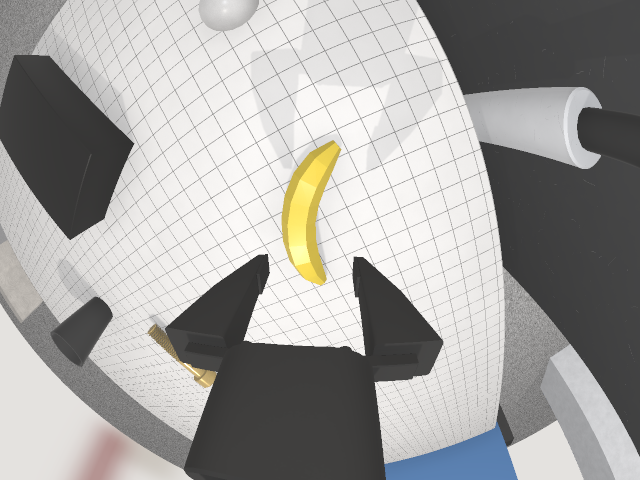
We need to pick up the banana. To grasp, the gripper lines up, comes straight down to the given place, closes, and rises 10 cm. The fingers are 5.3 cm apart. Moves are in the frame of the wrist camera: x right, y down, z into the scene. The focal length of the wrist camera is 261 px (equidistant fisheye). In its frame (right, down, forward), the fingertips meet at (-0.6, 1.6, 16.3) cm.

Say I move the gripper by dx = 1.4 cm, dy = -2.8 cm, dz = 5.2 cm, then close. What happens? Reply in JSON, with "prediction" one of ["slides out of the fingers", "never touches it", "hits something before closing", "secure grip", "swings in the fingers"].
{"prediction": "hits something before closing"}

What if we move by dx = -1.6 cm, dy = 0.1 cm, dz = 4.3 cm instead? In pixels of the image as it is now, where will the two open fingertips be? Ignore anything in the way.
(260, 259) and (326, 261)

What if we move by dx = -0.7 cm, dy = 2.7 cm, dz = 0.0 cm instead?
(259, 304) and (341, 307)

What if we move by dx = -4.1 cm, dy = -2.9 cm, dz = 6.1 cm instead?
(237, 223) and (296, 224)

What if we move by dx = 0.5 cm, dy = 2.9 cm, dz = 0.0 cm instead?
(277, 308) and (360, 310)
